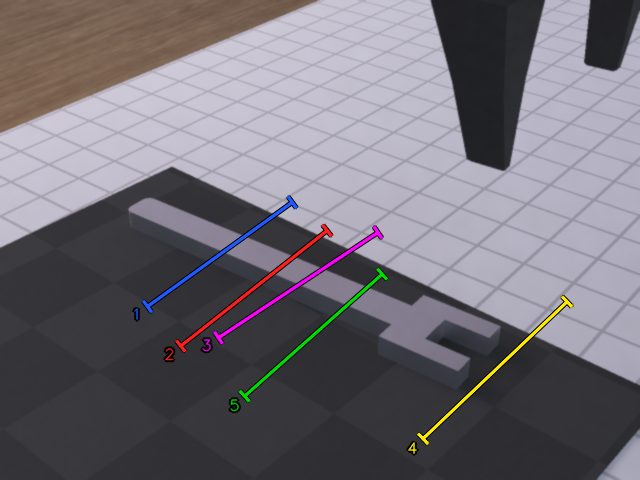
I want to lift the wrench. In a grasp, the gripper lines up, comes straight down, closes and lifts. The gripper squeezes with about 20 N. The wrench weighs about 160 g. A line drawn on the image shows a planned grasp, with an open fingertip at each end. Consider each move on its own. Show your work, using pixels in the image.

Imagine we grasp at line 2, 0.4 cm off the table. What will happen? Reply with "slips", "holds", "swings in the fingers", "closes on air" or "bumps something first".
Open fingertips: (180, 346) and (327, 230)
Way in: clear.
The fingers overlap it by 0.4 cm from their tips.
Width at the pads: 1.4 cm
Once gripped, the pads press on it head-on.
Weight: about 160 g
Center of mass: (305, 283), 1.4 cm horizontally from the middle of where it's gripped
The pads can hold that.
Answer: holds

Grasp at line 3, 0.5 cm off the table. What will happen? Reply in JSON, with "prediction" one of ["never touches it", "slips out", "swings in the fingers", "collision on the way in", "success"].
Open fingertips: (218, 337) and (377, 232)
Way in: clear.
The fingers overlap it by 0.3 cm from their tips.
Width at the pads: 1.4 cm
Once gripped, the pads press on it head-on.
Weight: about 160 g
Center of mass: (305, 283), 0.1 cm horizontally from the middle of where it's gripped
The pads can hold that.
Answer: {"prediction": "success"}
